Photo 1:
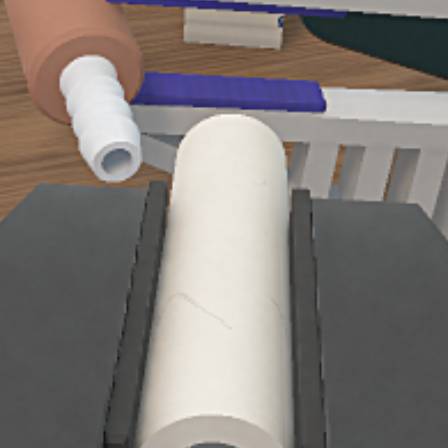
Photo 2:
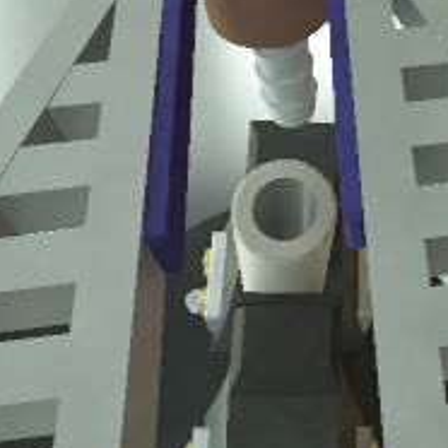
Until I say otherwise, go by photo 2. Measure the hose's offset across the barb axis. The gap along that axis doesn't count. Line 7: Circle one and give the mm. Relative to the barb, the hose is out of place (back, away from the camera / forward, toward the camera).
Forward, toward the camera, 9 mm
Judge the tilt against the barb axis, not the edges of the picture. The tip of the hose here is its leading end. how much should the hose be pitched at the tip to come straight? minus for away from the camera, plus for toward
-20°
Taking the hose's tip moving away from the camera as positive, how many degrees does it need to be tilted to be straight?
20°
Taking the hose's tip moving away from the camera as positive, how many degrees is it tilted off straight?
-20°
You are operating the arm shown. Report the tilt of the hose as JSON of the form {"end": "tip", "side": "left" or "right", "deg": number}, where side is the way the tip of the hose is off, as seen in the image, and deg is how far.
{"end": "tip", "side": "right", "deg": 4}
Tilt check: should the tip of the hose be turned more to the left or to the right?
left
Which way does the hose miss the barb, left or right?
left
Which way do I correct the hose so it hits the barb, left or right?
right
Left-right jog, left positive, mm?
-3 mm
